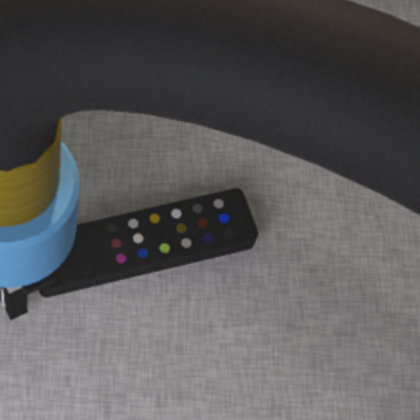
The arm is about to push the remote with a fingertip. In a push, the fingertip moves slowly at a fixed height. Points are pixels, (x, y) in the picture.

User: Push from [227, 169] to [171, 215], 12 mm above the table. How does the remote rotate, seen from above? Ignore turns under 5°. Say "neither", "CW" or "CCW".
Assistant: CW
